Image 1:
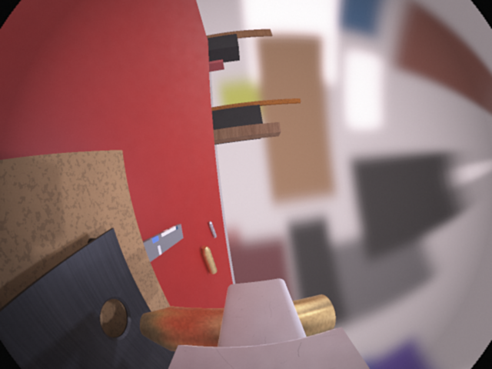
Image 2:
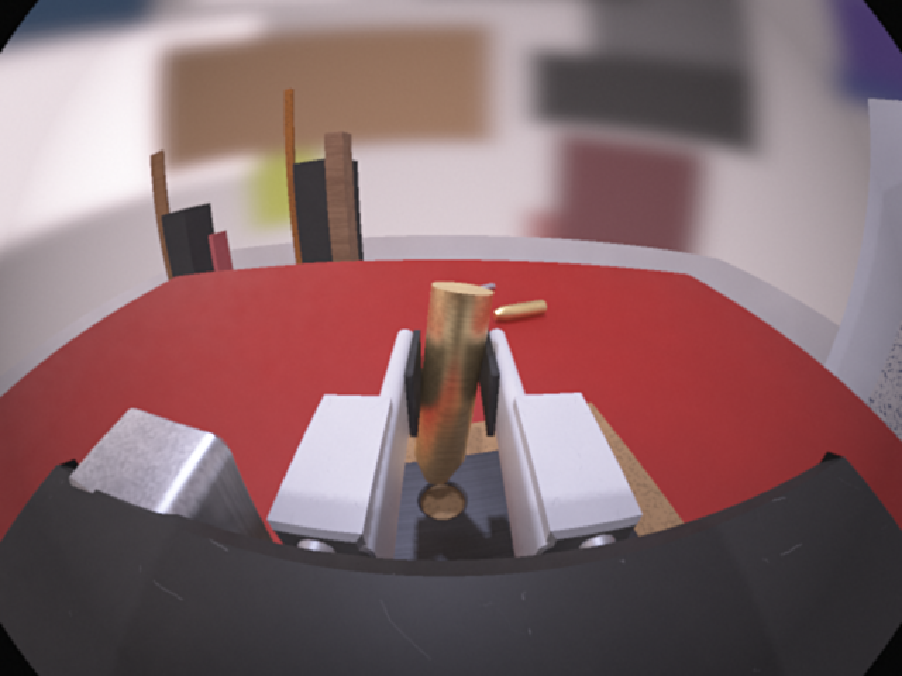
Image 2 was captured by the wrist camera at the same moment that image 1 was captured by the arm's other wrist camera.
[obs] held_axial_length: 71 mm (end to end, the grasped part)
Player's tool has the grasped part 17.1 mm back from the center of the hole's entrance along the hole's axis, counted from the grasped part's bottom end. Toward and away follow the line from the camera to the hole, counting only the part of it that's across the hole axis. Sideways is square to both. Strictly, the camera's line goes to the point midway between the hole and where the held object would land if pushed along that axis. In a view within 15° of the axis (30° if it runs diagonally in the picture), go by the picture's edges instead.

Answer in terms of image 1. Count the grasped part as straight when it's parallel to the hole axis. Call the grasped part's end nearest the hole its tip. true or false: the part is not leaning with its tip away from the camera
true

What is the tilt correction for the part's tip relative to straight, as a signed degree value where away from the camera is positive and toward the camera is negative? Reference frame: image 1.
+12°

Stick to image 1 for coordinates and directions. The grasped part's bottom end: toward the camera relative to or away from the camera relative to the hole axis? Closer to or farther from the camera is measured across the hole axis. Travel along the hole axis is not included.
toward

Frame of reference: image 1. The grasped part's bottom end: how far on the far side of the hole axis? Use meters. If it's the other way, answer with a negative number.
-0.0021
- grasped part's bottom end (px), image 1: [144, 324]
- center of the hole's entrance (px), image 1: [116, 319]
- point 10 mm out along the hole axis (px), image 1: [133, 323]
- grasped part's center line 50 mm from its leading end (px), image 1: [275, 325]
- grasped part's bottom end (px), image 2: [436, 476]
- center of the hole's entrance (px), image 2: [442, 499]
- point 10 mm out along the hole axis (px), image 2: [442, 485]
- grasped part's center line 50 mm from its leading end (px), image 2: [453, 354]
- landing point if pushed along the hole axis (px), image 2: [437, 501]
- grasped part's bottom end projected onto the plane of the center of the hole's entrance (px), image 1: [113, 316]
